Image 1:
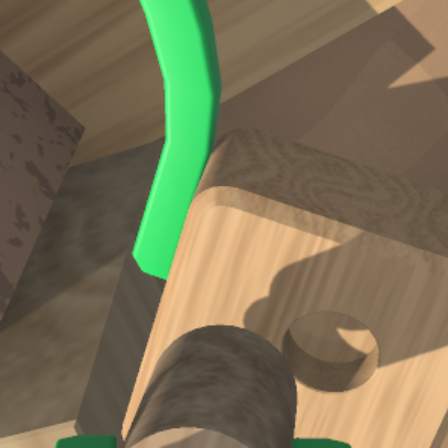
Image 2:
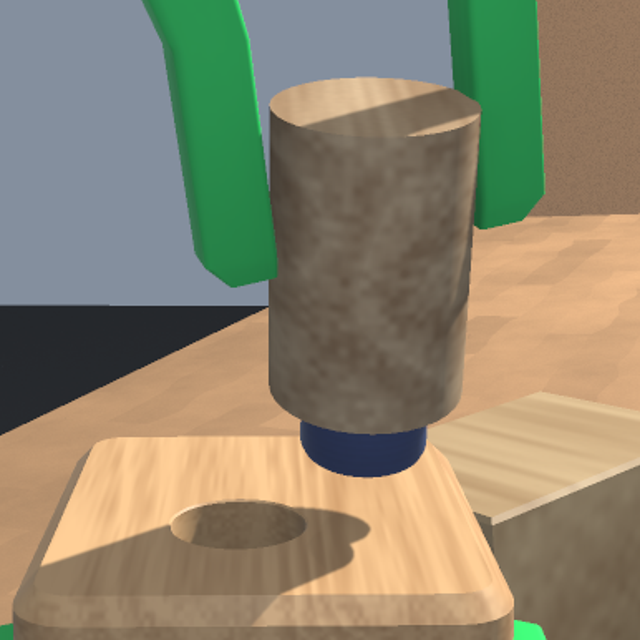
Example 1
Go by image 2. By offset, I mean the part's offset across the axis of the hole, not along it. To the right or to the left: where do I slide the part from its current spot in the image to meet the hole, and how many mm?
To the left, 10 mm

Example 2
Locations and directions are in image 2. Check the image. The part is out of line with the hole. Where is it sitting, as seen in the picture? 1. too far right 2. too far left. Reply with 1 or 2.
1

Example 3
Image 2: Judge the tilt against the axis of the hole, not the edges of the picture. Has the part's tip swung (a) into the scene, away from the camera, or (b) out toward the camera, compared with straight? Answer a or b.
a

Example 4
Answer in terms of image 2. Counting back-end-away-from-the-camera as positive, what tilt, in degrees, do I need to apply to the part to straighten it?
15 degrees

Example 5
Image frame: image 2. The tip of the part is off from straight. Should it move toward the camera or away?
toward

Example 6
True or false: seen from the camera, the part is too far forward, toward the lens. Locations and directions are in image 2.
False
